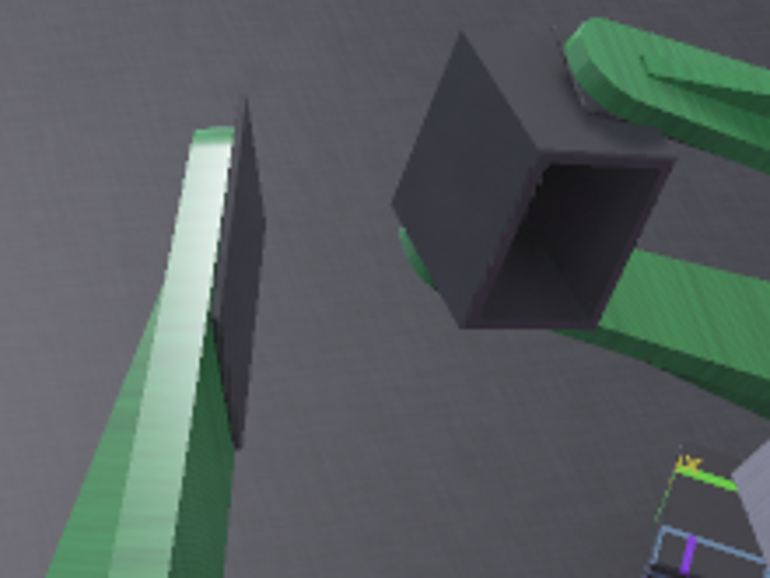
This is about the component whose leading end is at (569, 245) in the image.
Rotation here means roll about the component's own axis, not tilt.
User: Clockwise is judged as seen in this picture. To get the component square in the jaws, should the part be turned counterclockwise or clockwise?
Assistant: Clockwise
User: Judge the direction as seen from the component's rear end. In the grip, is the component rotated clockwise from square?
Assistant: Yes
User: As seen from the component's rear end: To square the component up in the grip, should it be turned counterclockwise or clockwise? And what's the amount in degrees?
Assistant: 13° counterclockwise
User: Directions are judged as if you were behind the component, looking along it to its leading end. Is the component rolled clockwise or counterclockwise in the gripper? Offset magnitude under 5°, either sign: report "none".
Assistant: Clockwise
